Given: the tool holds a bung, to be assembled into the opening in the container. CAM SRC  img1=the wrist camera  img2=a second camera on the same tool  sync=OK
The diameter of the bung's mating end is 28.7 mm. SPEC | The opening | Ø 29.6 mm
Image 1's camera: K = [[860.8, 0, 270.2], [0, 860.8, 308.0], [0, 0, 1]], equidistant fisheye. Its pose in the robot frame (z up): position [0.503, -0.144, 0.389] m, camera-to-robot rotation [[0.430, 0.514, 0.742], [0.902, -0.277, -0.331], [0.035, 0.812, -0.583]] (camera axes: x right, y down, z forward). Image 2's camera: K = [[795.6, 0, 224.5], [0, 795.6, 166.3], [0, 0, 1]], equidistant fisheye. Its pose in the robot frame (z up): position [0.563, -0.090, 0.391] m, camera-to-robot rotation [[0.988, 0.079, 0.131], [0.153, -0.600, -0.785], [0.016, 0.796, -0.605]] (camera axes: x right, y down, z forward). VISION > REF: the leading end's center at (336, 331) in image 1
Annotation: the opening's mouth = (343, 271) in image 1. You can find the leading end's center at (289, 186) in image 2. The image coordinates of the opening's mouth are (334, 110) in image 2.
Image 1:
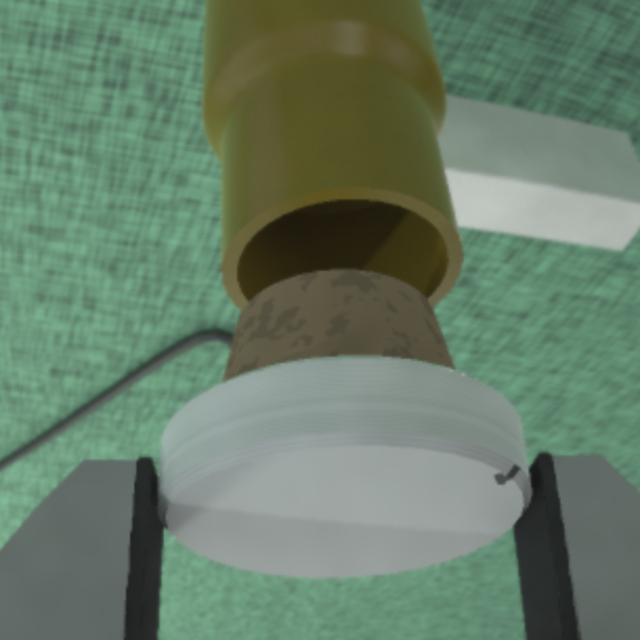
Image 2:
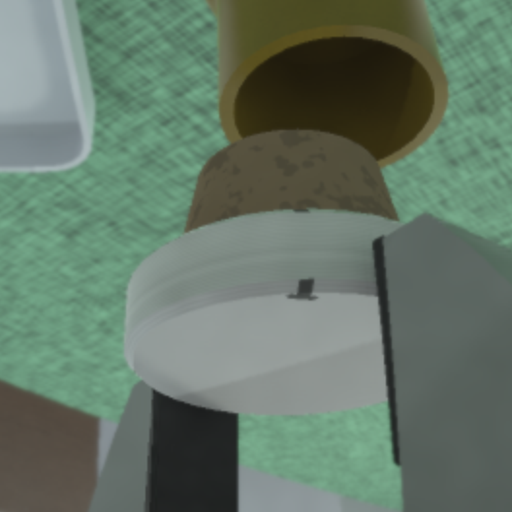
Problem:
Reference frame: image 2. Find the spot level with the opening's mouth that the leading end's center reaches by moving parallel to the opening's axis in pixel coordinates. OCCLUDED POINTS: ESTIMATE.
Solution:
(282, 101)
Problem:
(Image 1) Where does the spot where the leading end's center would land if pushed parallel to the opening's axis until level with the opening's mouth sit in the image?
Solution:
(327, 236)
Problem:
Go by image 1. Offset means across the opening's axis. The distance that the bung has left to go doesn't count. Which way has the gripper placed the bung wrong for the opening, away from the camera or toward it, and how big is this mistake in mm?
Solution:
Toward the camera, 7.9 mm.
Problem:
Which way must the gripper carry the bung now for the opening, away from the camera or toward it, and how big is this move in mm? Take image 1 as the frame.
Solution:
Away from the camera, 7.9 mm.
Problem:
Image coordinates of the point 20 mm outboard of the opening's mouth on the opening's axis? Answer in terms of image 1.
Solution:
(356, 397)
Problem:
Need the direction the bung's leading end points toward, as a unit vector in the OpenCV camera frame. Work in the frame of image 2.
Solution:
[0.00, -0.81, 0.58]
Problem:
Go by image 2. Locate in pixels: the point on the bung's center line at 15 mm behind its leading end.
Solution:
(294, 289)
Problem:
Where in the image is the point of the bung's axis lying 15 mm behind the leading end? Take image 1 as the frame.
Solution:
(341, 442)
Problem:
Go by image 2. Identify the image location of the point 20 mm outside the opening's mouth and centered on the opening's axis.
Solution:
(350, 225)
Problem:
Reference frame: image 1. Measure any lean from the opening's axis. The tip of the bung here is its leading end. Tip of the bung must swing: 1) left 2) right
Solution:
1
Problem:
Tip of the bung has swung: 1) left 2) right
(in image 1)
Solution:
2
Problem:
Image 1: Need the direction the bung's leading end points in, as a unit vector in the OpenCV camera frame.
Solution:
[0.00, -0.81, 0.58]
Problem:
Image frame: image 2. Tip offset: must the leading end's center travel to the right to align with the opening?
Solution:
Yes
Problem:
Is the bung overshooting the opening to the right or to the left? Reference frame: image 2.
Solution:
left
